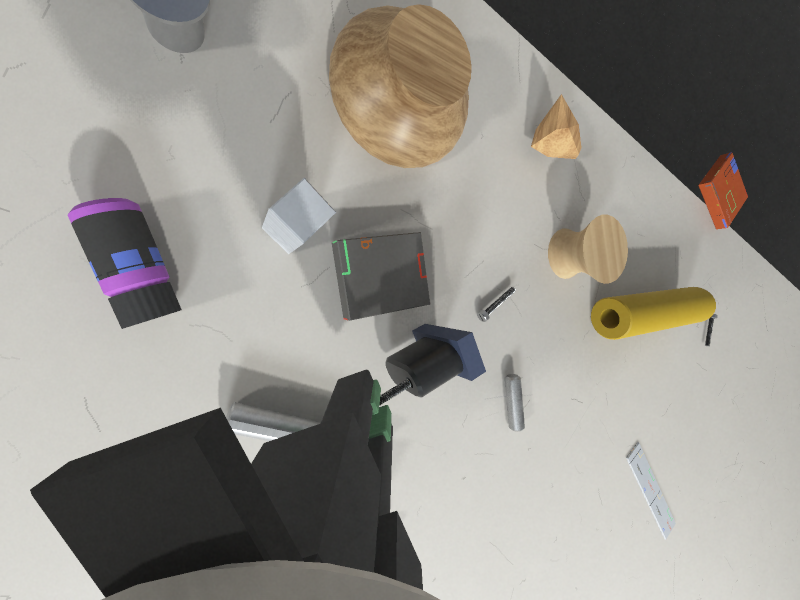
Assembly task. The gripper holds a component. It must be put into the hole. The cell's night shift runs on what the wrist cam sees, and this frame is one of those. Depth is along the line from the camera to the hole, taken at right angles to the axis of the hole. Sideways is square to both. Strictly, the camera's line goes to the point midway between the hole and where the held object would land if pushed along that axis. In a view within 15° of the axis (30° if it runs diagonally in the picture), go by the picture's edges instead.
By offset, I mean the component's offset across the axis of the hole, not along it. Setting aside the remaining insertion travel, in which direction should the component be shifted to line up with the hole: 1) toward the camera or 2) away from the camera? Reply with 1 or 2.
2
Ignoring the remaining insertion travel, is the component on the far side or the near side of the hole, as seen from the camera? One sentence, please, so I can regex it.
It is on the near side.
